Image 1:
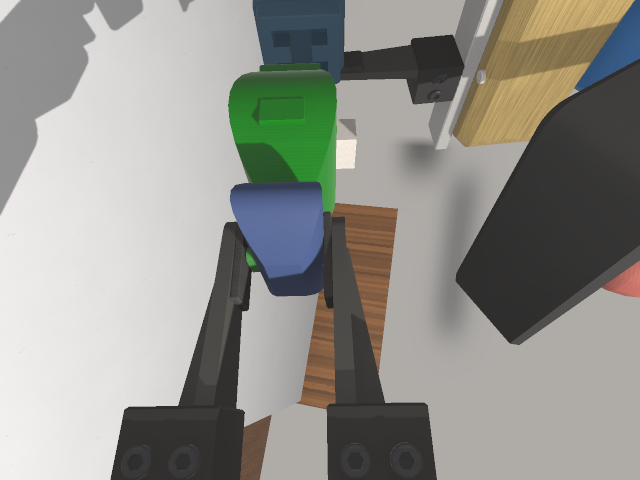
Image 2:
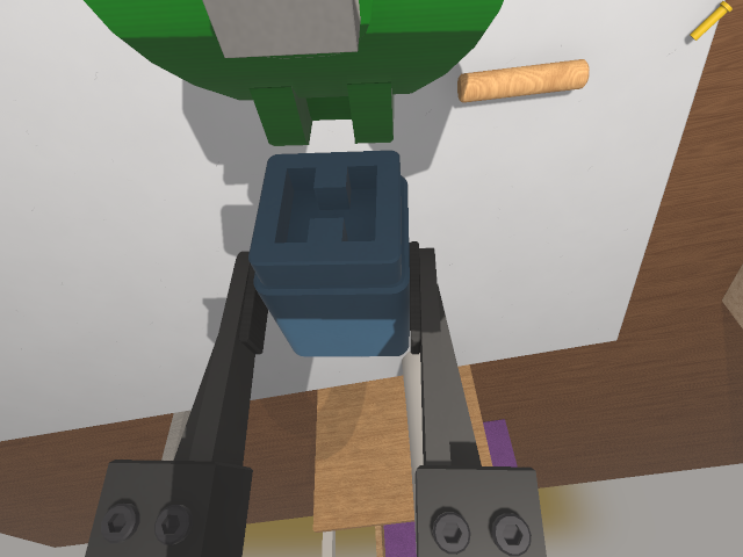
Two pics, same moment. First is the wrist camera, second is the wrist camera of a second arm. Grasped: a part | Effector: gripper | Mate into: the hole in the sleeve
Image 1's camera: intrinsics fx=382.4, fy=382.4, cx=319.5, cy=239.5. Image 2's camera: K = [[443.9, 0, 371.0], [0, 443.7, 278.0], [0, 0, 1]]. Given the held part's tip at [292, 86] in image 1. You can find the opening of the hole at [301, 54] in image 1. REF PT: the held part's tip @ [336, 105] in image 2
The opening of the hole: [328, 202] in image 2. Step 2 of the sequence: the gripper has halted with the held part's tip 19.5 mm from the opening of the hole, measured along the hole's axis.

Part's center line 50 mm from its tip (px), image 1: [289, 234]
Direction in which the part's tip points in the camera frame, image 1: [-0.01, -0.90, 0.44]
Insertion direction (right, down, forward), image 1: [-0.01, -0.90, 0.44]
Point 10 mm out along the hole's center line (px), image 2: [318, 162]
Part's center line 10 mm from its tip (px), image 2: [324, 39]
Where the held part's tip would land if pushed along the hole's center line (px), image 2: [351, 193]
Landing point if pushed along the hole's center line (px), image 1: [294, 43]

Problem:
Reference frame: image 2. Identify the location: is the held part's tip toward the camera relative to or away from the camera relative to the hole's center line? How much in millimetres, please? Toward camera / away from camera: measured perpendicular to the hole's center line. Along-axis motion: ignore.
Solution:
Away, 1.0 mm

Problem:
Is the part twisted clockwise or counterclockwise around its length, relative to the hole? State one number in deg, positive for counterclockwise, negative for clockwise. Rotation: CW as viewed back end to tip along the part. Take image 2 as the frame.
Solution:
-1

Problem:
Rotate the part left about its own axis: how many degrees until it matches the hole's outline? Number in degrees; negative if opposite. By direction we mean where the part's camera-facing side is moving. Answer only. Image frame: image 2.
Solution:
-1

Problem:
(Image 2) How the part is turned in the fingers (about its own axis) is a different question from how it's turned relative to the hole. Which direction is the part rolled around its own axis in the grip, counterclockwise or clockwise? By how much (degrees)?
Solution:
Clockwise, 3°

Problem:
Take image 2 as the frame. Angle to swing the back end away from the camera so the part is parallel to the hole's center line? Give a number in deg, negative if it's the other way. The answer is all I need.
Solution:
0
